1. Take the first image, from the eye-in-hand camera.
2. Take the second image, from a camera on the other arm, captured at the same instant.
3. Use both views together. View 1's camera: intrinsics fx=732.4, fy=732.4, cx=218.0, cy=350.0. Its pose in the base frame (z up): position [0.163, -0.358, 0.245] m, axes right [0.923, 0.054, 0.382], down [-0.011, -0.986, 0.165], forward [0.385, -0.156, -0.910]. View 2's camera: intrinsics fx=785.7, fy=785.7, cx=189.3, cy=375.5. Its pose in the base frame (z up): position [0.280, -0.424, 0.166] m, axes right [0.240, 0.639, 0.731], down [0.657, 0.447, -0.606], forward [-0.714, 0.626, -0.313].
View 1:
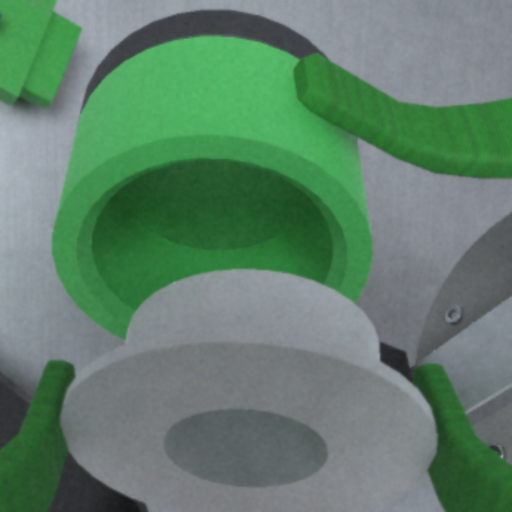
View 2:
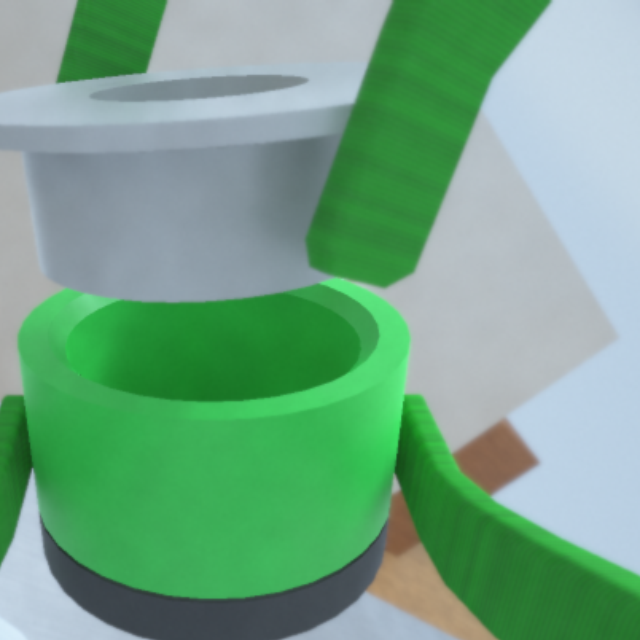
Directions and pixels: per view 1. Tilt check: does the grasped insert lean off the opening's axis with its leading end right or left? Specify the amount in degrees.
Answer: right, 3°
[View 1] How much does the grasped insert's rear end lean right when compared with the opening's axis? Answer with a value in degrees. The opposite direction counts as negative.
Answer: -3
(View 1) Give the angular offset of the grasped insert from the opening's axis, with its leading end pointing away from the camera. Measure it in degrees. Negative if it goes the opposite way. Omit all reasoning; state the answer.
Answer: -2
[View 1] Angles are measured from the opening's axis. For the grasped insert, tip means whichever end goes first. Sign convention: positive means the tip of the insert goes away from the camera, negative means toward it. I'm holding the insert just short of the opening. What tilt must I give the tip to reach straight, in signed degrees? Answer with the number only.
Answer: 2
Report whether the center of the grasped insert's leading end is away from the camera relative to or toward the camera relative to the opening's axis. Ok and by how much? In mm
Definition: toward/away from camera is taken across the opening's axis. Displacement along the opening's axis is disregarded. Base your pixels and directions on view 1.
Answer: away, 4.7 mm
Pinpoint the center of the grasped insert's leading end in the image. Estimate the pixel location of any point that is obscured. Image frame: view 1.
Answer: (251, 353)
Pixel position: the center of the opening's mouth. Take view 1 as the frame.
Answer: (211, 267)
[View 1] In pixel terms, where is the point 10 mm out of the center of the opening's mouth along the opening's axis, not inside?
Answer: (209, 317)
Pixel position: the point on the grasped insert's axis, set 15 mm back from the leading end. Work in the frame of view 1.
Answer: (245, 443)
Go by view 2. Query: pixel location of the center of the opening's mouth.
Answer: (212, 322)
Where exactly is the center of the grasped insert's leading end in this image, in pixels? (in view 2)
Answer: (207, 243)
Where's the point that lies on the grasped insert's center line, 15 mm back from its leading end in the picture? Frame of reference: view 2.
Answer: (199, 99)
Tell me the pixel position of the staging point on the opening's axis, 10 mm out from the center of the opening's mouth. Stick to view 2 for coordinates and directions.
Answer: (212, 246)
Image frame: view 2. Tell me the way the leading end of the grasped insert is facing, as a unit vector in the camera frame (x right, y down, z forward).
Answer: [0.07, 0.90, 0.43]
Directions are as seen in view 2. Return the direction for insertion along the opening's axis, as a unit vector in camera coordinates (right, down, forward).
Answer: [0.02, 0.89, 0.46]
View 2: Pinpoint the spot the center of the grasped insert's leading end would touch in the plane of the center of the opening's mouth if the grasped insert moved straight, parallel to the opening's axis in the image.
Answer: (208, 349)
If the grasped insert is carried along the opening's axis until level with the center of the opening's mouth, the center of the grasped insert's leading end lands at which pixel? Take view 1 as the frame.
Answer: (251, 288)
